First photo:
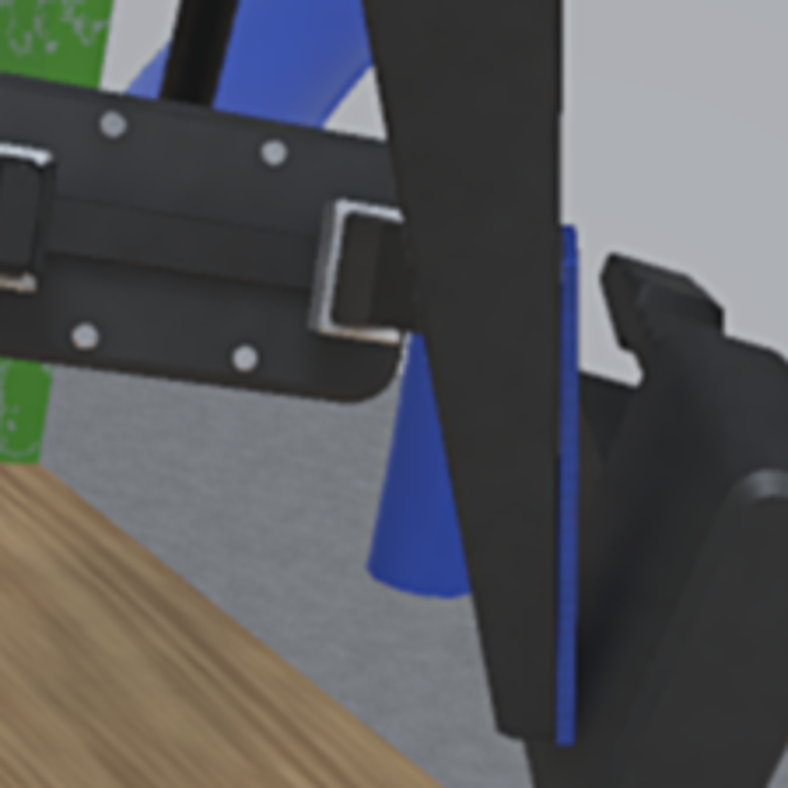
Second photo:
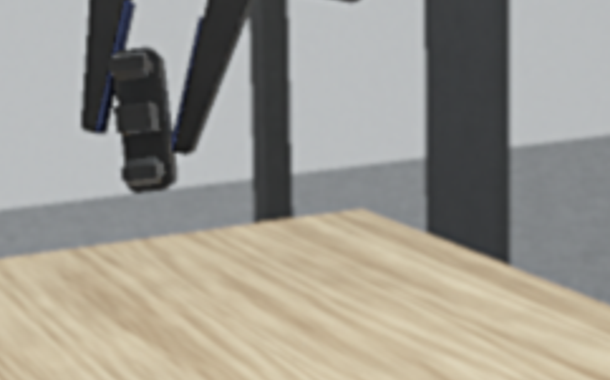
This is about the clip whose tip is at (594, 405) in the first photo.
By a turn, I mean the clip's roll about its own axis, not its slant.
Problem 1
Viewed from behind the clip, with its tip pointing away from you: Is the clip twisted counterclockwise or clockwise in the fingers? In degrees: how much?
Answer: 20 degrees clockwise

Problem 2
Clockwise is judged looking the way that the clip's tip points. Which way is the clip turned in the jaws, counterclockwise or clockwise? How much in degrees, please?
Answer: 20 degrees clockwise

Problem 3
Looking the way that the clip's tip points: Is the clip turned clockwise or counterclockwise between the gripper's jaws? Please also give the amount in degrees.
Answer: 20 degrees clockwise

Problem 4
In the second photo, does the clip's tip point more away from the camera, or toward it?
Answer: Toward

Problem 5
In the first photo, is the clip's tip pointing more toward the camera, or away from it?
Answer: Away
